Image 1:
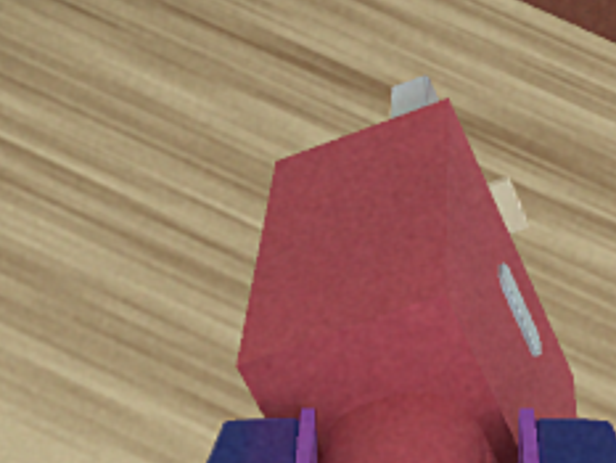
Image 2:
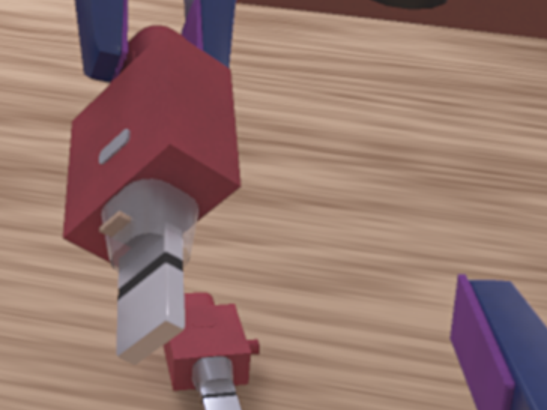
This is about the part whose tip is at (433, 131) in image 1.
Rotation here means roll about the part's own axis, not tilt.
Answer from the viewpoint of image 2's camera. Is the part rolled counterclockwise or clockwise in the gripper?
Clockwise
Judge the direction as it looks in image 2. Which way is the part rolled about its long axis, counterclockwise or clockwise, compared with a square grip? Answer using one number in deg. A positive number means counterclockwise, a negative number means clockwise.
-23
